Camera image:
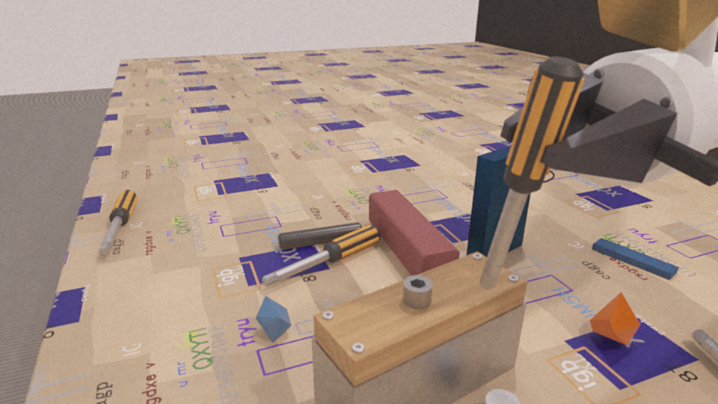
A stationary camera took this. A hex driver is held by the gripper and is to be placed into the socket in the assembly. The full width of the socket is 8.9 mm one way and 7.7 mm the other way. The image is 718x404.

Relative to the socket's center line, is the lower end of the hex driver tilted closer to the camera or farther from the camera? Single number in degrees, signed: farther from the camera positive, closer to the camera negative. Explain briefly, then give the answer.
Lower end at [486, 285]
50 mm back along its center line: [514, 205]
If it were straight, that would be at [499, 195]
The difference has a component of 6.5 px closer to the camera
At about 0.9 px/mm, that's 6.5 / 0.9 = 7.2 mm
Its top leans asin(7.2 / 50) = 8° that way, so its lower end points farther from the camera
Answer: 8
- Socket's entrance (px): [418, 283]
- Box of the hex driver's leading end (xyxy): [480, 280, 493, 289]
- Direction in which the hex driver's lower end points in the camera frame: [-0.10, 0.82, 0.57]
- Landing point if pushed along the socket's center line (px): [486, 288]
